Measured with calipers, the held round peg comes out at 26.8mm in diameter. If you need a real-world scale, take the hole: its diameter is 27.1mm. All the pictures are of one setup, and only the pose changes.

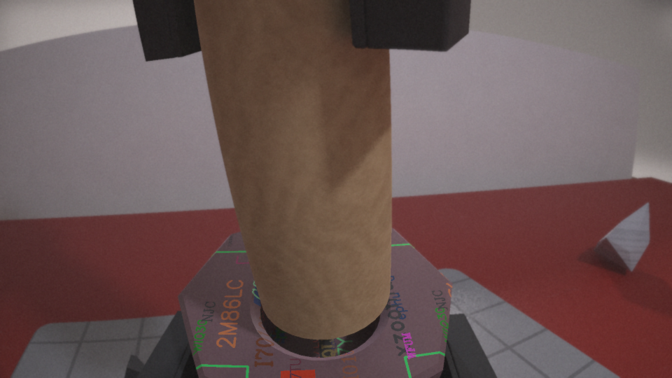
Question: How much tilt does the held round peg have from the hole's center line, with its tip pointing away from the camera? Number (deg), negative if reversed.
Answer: -1

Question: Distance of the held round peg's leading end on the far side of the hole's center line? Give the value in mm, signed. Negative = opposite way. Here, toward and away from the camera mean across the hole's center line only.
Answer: -1.7
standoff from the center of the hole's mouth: 4.3 mm

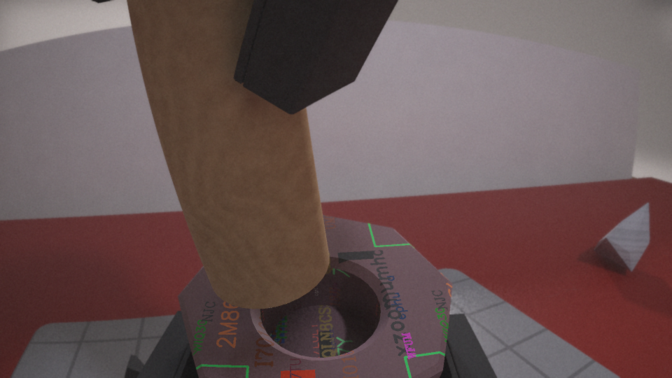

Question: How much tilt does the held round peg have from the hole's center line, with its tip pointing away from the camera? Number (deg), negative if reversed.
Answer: -3

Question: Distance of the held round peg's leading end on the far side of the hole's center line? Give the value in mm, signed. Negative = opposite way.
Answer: 5.6
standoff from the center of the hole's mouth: 5.2 mm

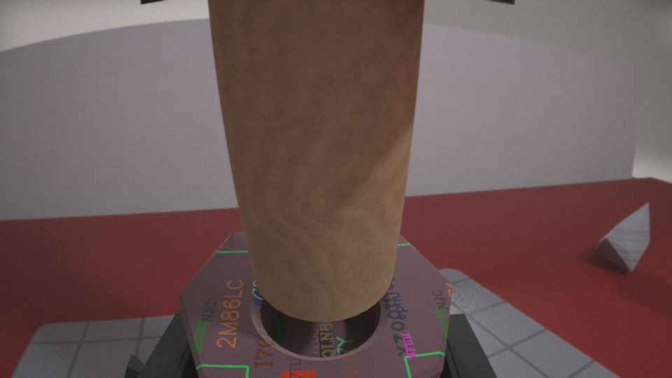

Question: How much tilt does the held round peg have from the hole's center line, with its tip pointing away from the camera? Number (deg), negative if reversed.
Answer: 5

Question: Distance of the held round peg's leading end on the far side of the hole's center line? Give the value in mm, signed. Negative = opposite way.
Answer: -2.5
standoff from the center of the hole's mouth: 12.0 mm

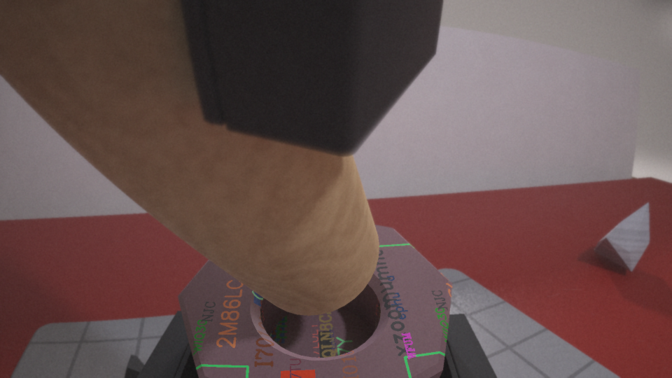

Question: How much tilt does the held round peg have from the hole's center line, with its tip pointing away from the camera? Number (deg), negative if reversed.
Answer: 27

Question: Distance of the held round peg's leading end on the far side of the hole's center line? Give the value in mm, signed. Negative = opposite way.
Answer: 2.9
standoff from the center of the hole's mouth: 11.6 mm
